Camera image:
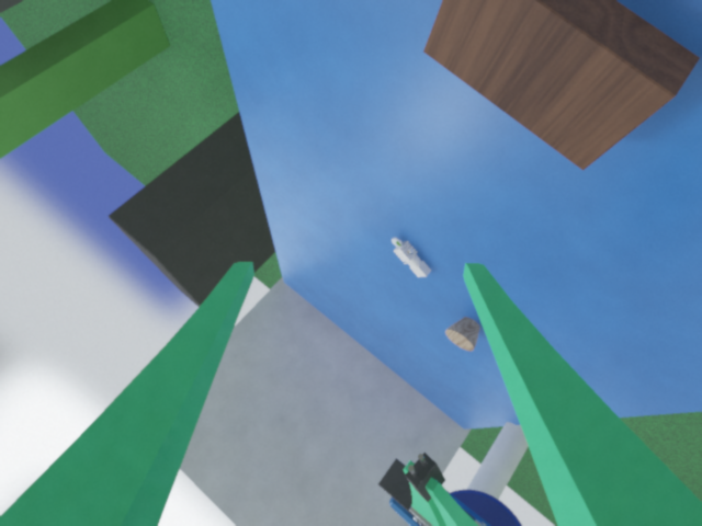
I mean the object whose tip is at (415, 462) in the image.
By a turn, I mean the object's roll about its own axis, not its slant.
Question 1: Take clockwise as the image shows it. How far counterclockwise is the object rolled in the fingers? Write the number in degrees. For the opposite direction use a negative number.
-7
